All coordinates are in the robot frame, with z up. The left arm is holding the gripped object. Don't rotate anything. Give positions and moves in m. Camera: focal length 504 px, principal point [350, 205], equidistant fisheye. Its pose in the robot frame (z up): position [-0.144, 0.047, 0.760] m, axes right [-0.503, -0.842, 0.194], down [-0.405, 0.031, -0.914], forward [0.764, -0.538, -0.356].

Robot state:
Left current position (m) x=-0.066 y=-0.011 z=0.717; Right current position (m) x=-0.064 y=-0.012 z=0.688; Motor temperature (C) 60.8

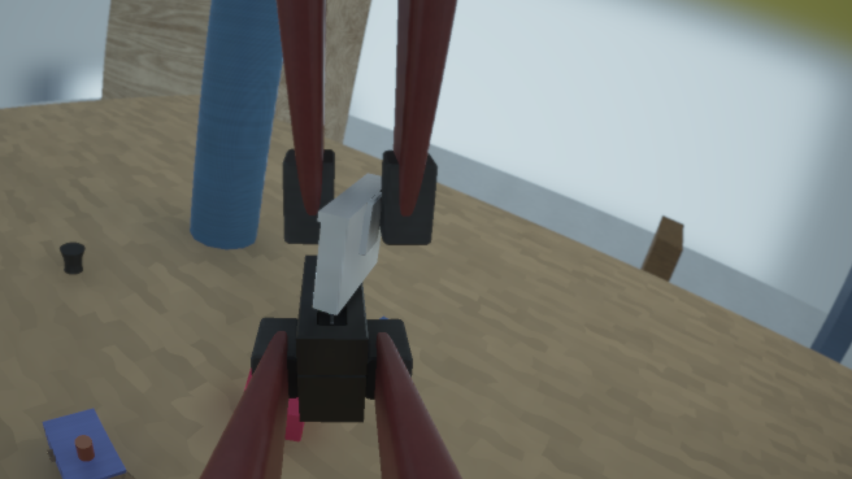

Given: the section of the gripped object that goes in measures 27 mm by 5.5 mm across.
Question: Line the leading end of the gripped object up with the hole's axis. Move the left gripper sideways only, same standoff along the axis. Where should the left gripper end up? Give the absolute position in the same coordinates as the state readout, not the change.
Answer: x=-0.065 y=-0.008 z=0.716
